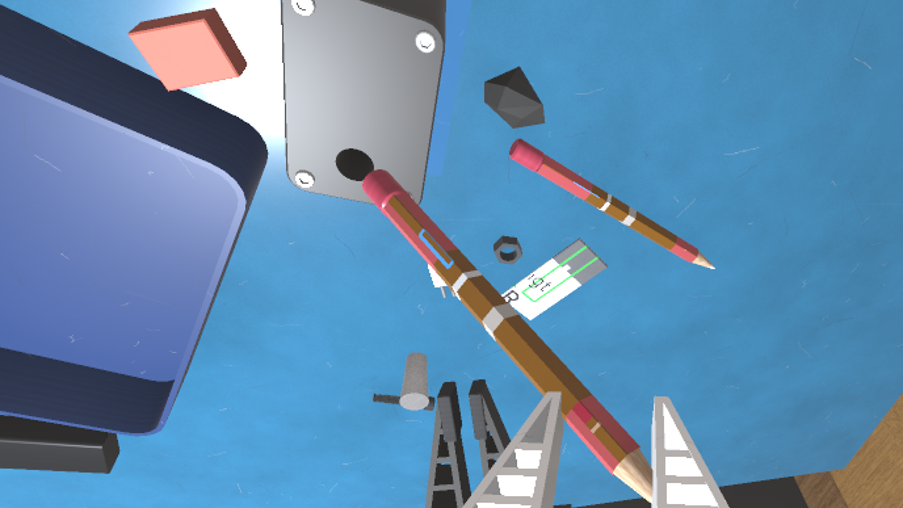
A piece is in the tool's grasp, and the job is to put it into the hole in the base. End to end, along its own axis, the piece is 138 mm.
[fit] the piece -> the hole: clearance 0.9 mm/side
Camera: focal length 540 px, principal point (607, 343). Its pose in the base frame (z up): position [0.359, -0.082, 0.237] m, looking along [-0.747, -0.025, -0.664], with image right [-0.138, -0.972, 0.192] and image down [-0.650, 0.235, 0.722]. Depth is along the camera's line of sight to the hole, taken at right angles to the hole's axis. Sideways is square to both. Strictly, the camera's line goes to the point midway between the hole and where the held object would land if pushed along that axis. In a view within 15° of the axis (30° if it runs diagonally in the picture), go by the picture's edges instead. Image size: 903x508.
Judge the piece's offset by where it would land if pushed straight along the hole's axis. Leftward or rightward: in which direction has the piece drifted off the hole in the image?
Rightward
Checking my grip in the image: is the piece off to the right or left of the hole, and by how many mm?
Right, 6.8 mm
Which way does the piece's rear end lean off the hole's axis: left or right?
Right
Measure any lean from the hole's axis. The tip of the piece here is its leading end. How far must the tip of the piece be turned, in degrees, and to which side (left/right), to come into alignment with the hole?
32 degrees, right
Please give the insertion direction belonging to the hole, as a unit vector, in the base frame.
[0.00, 0.00, -1.00]
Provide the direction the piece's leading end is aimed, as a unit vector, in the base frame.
[0.25, 0.47, -0.85]
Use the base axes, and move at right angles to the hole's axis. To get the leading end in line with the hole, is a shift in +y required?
Yes
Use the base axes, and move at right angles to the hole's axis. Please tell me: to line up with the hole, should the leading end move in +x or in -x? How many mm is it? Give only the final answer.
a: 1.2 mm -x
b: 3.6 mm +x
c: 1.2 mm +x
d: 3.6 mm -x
c
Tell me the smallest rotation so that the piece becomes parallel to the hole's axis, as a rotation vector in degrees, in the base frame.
[-28, 15, 0]
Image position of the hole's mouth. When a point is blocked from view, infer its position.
(355, 165)
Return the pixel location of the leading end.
(376, 181)
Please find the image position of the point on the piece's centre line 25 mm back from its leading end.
(417, 228)
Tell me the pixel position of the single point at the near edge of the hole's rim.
(358, 149)
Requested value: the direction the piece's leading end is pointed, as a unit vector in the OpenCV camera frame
[-0.65, -0.66, 0.37]
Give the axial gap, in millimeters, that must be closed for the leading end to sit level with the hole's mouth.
11.5 mm
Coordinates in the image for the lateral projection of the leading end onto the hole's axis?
(350, 183)
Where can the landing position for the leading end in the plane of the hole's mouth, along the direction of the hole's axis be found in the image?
(379, 163)
